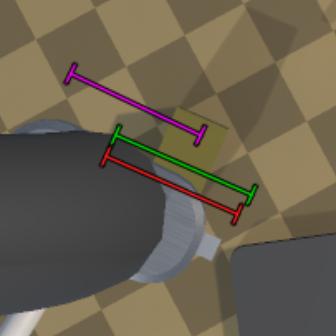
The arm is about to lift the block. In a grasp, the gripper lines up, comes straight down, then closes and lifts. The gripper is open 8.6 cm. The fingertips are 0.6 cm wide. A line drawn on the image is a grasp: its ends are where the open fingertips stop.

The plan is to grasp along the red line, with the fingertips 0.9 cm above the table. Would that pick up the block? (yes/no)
yes
